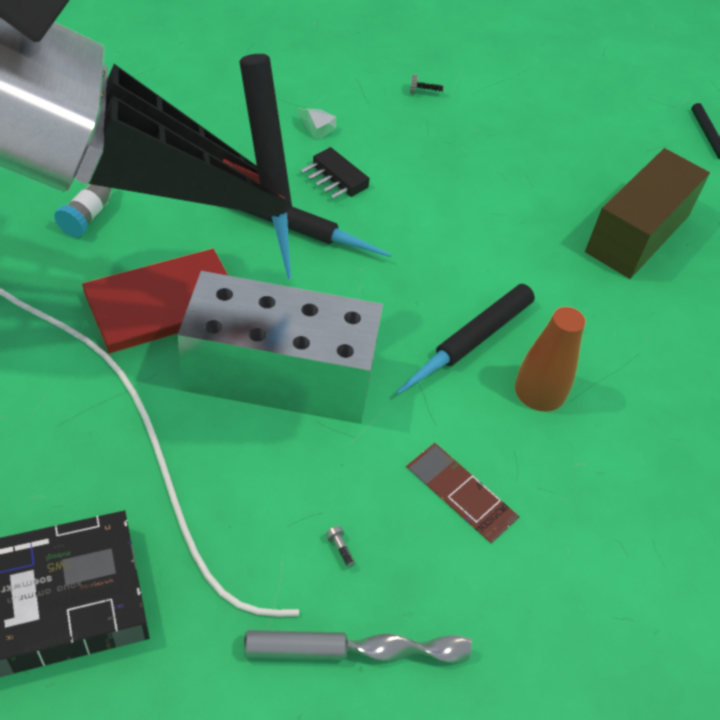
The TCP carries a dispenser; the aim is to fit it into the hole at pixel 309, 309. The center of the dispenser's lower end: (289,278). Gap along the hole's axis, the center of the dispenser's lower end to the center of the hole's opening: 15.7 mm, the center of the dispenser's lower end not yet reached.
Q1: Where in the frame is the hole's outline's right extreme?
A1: (318,310)
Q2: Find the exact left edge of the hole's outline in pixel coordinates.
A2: (301,309)
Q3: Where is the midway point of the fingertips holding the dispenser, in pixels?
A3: (279,198)
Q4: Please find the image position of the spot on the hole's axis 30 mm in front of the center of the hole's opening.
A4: (312,272)
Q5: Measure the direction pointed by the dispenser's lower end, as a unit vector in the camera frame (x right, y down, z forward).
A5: [0.10, 0.83, 0.55]
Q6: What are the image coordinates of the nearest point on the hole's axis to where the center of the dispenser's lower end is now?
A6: (311,290)
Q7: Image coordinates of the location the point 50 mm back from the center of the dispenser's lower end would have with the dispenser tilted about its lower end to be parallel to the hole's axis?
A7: (293,210)
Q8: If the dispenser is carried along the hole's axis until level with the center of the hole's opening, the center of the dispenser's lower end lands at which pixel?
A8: (288,297)
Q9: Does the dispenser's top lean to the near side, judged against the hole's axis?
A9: No
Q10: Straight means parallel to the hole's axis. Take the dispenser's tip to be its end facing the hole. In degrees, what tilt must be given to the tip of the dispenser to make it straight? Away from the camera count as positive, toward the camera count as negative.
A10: +18°
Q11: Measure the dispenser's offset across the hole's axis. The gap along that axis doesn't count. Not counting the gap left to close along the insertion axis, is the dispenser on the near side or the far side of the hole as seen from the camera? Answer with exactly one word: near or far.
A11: far
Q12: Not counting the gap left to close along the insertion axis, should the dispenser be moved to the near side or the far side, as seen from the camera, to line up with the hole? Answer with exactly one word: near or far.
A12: near
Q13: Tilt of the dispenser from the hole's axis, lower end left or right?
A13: Right
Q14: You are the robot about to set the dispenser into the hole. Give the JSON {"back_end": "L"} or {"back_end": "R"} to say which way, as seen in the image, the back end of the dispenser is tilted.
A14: {"back_end": "L"}
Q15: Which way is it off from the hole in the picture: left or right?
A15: Left
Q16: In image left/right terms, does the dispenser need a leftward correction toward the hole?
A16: No
